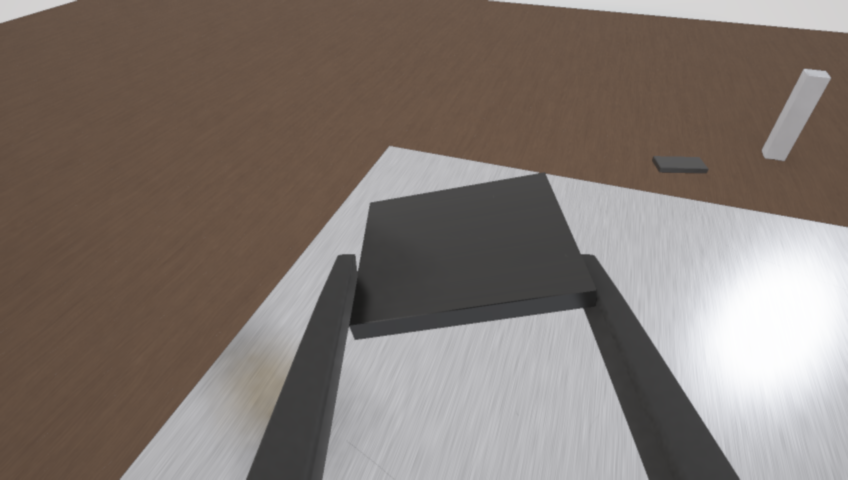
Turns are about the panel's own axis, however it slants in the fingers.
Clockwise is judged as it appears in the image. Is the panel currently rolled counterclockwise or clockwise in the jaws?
Counterclockwise

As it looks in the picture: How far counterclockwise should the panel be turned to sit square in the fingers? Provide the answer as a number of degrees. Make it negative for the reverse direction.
-11.3

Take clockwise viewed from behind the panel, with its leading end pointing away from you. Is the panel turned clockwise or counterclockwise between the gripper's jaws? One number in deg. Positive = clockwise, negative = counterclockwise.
-11.3

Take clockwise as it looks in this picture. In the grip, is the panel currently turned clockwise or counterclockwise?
Counterclockwise
